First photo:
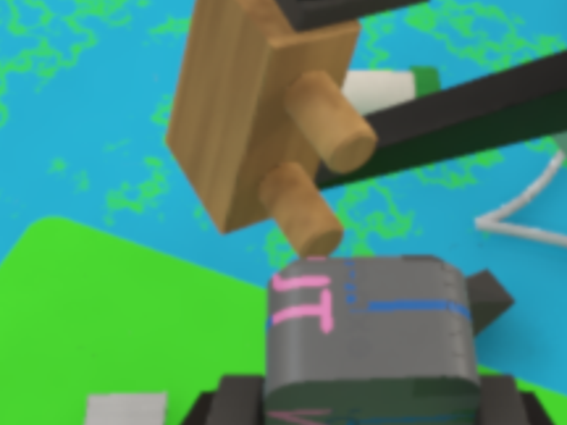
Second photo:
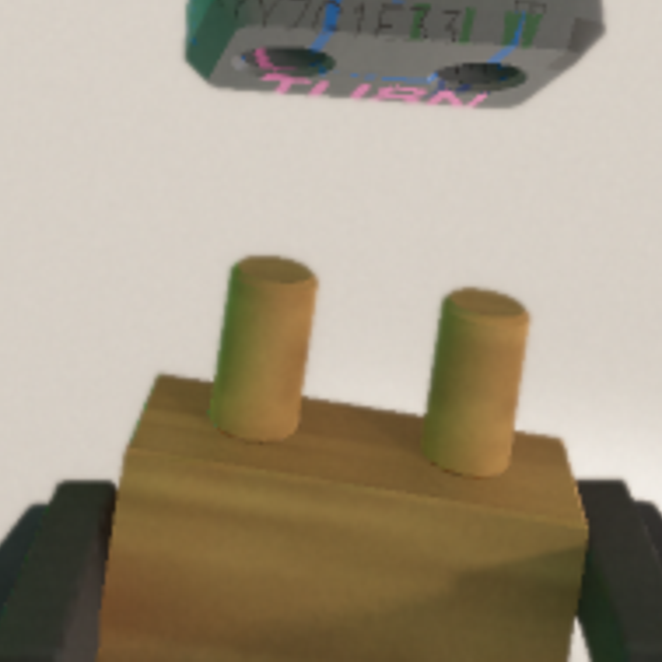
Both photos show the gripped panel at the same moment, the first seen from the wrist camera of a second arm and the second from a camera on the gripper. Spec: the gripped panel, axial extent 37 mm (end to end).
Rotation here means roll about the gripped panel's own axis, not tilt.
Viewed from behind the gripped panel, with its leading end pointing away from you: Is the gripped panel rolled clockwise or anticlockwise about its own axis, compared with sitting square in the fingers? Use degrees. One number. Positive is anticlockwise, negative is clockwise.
2
